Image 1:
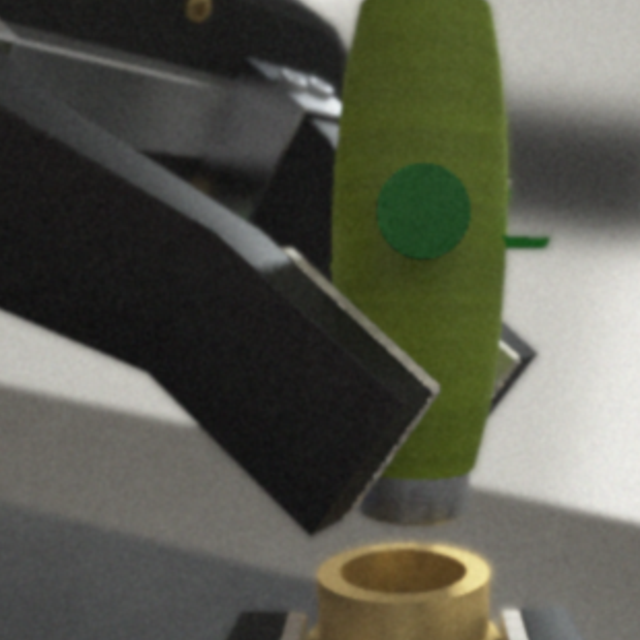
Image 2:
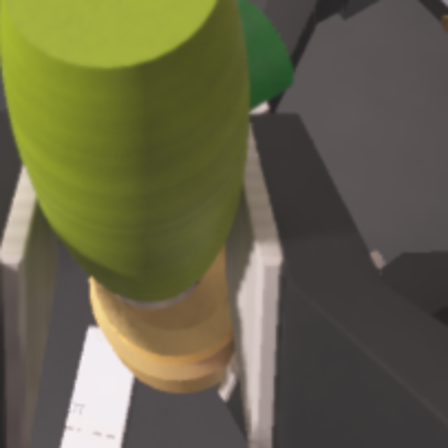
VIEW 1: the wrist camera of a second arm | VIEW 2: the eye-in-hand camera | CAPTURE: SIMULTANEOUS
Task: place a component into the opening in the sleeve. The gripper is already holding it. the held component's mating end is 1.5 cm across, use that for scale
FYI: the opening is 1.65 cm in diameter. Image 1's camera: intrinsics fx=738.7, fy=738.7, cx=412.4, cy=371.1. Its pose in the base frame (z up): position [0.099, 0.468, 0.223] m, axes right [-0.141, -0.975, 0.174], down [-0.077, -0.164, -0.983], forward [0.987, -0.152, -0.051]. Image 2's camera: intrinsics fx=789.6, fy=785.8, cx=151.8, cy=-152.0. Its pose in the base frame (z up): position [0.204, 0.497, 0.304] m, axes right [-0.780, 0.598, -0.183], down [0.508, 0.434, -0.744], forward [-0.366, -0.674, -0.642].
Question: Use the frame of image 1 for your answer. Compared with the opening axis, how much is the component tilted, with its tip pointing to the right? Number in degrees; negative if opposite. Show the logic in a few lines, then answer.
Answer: Tip at (412, 508)
50 mm back along its center line: (422, 114)
If it were straight, that would be at (409, 118)
The difference has a component of 12.7 px to the right
At about 8.04 px/mm, that's 12.7 / 8.04 = 1.6 mm
Its back end leans asin(1.6 / 50) = 2° that way, so its tip points to the left
Answer: -2
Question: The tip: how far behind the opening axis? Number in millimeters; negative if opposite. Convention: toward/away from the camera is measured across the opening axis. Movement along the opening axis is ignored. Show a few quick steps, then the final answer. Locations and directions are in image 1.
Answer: Image 1: tip at (412, 508), opening at (403, 569)
Image 2: tip at (152, 245), opening at (173, 260)
Let g be the gap along the axis, d the offset away from image 1's camera, and s the offset to the right in image 1
s ≈ 1.3 mm
In image 1 it looks 7.7 mm out along the axis: 0.94 g + 0.33 d = 7.7
In image 2 it looks -2.3 mm across the axis (right is positive): -0.94 d - 0.34 s = -2.3
Solving: g = 7.5 mm, d = 2.0 mm
Answer: 2.0
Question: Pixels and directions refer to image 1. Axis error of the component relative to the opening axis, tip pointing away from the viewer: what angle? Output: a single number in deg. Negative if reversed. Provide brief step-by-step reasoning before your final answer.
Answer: Tip at (412, 508)
50 mm back along its center line: (422, 114)
If it were straight, that would be at (409, 118)
The difference has a component of 5.0 px toward the viewer
At about 2.14 px/mm, that's 5.0 / 2.14 = 2.3 mm
Its back end leans asin(2.3 / 50) = 3° that way, so its tip points away from the viewer
Answer: 3
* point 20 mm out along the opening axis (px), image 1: (402, 416)
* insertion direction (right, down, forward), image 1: [0.01, 1.00, 0.08]
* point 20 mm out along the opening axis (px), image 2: (164, 217)
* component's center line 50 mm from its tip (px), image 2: (124, 51)
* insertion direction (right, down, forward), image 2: [0.07, 0.65, 0.75]
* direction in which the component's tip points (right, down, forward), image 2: [0.05, 0.69, 0.72]
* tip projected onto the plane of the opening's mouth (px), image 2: (156, 260)
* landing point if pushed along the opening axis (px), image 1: (413, 564)
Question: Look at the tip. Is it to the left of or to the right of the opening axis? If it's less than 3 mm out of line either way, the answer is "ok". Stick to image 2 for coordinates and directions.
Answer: ok
